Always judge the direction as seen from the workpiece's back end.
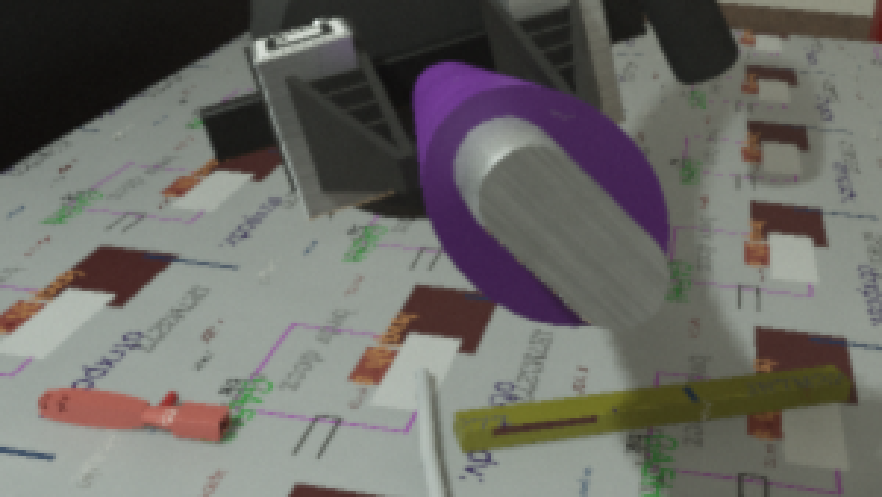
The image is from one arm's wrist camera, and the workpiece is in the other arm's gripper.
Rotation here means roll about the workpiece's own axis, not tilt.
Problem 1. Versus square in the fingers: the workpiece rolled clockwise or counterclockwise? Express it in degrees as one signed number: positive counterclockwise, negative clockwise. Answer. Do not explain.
-30
